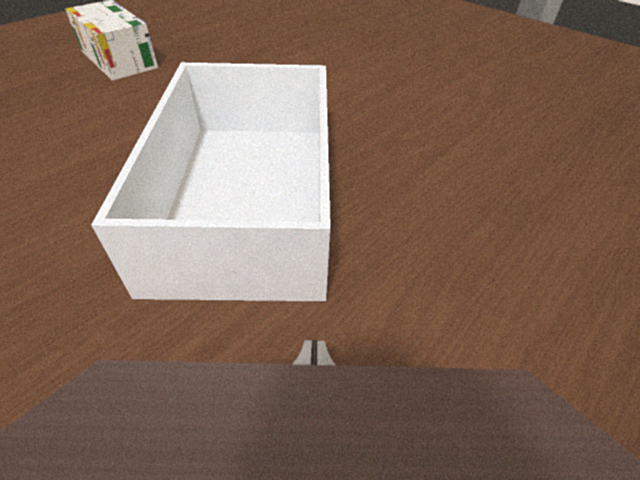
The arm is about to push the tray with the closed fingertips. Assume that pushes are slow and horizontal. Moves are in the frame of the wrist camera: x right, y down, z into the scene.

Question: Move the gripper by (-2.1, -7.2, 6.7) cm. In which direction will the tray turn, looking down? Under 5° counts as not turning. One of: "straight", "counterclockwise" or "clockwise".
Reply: counterclockwise
